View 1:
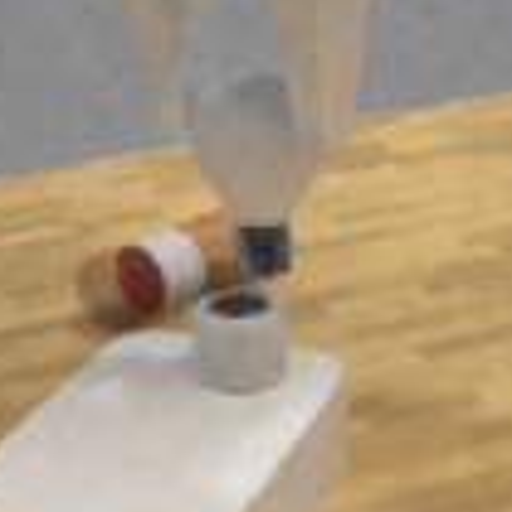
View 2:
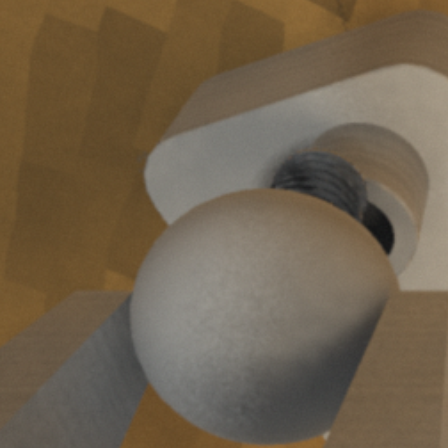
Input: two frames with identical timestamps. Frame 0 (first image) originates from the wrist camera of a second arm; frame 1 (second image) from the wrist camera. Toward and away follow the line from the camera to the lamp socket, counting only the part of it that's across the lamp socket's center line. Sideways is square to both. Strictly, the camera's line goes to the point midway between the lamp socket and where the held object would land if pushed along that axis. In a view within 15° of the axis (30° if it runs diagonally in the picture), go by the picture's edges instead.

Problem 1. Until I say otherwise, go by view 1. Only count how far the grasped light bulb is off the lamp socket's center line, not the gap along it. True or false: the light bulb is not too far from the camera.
False
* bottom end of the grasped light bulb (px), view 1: (264,269)
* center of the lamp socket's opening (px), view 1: (238,305)
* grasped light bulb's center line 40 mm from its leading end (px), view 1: (255,81)
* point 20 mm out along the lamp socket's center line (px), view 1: (234,212)
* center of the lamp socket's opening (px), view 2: (350,233)
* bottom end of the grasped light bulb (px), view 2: (323,187)
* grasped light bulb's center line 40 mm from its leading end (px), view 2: (244,393)
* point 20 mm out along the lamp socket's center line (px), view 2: (323,320)
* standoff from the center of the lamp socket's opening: 4.2 mm
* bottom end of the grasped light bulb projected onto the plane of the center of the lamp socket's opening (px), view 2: (329,171)
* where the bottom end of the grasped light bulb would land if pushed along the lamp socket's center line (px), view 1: (264,288)
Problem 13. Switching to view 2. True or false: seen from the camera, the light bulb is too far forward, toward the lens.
True
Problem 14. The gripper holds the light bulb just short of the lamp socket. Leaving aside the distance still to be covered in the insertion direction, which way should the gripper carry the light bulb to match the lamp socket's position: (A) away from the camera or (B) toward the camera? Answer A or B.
A
